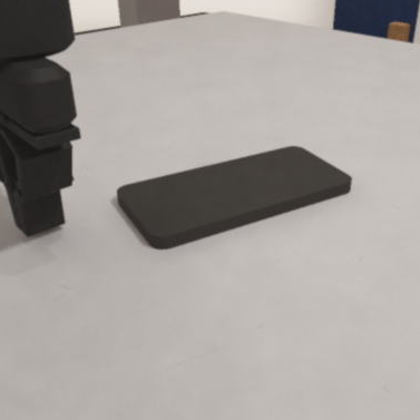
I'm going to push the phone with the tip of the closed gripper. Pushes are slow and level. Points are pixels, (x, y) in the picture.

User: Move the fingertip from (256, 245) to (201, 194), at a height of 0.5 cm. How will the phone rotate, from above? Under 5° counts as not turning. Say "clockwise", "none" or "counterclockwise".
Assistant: clockwise
